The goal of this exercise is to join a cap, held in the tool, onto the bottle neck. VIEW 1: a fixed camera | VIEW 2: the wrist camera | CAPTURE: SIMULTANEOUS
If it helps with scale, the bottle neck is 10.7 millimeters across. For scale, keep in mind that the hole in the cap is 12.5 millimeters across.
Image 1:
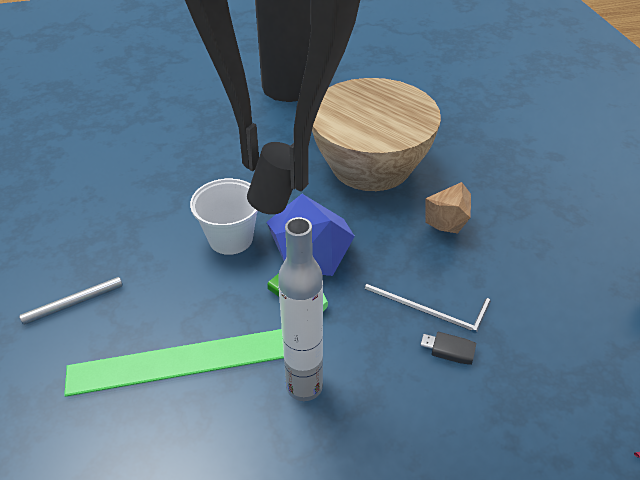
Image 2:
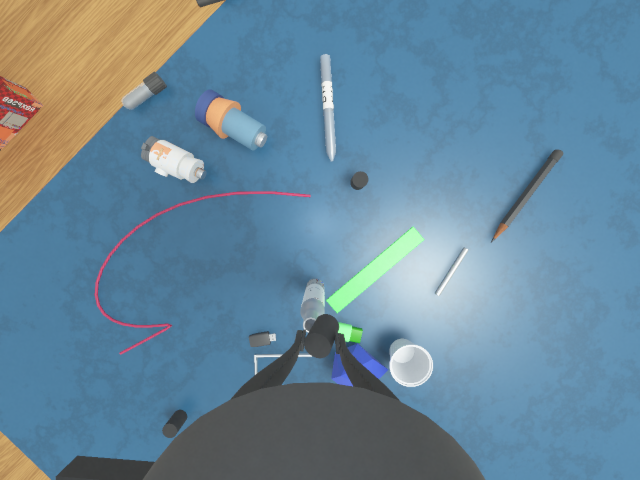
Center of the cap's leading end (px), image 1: (266, 200)
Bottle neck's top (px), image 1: (298, 226)
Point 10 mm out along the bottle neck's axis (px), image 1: (297, 207)
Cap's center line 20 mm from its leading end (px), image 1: (280, 161)
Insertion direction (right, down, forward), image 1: [0.00, 0.71, 0.71]
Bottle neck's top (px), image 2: (310, 325)
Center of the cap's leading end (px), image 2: (327, 325)
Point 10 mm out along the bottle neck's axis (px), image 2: (310, 331)
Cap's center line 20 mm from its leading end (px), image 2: (318, 343)
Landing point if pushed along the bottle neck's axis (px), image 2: (327, 318)
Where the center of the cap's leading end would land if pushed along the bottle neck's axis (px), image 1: (268, 224)
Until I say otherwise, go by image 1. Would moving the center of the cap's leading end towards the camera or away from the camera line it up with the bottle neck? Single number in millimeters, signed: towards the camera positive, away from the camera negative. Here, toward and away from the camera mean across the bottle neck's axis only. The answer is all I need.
2
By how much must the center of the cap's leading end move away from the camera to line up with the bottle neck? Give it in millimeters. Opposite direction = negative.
-2
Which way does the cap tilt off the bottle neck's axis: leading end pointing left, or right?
Left
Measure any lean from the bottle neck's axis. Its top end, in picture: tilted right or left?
right
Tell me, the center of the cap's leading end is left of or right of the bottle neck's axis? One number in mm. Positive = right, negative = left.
-12
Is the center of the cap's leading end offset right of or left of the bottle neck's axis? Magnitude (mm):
Left, 12 mm
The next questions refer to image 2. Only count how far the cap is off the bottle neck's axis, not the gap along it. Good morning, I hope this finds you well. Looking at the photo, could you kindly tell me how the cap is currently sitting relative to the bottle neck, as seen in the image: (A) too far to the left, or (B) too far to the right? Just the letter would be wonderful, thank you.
B
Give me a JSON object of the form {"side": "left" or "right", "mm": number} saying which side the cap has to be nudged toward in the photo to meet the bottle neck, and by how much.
{"side": "left", "mm": 11}
